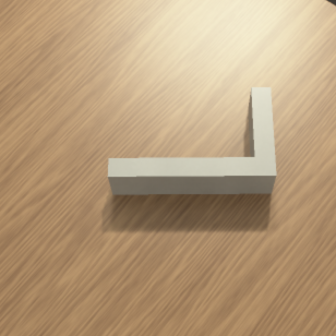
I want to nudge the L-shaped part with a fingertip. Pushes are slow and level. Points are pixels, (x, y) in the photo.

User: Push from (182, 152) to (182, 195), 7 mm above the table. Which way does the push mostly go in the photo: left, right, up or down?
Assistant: down

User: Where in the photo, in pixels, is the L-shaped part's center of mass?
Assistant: (215, 161)

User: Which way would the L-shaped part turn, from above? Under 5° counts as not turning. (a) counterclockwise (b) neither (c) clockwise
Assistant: a
